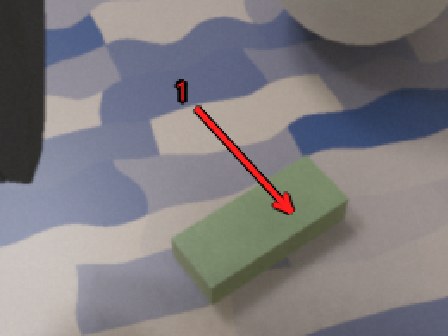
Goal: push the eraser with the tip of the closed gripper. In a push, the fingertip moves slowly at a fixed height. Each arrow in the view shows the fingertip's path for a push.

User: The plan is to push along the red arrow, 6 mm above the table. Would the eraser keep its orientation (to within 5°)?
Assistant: No
